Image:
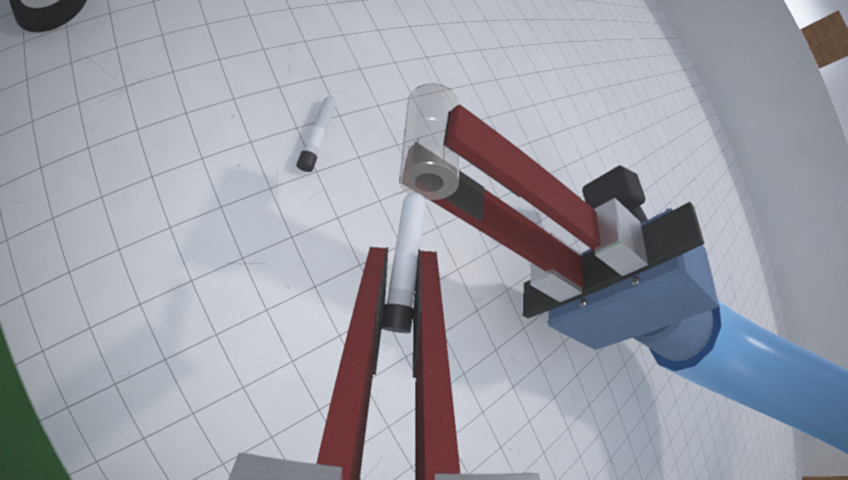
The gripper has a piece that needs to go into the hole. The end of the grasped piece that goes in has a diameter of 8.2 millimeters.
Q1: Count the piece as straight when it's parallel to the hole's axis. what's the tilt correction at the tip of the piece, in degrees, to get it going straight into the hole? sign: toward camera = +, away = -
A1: -12°
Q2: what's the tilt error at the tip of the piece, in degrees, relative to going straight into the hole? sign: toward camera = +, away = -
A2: +12°
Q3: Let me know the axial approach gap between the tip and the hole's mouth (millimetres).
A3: 8.8 mm
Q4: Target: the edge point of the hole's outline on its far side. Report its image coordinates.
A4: (428, 191)
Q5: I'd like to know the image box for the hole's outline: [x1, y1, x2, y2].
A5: [414, 173, 443, 191]
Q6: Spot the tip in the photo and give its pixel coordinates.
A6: (415, 194)
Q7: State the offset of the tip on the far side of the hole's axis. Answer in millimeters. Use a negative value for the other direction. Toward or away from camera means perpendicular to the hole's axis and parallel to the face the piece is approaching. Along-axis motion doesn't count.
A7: -4.2
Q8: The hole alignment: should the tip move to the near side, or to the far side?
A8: Far side
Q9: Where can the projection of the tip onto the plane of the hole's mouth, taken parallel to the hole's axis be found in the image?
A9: (417, 174)
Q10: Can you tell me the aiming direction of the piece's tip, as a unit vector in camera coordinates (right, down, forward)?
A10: [0.13, -0.93, 0.34]
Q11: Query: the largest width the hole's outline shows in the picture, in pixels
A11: 30 px
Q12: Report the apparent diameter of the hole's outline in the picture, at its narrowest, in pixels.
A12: 19 px
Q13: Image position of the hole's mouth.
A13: (428, 182)
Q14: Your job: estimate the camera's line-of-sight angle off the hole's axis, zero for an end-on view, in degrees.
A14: 51 deg
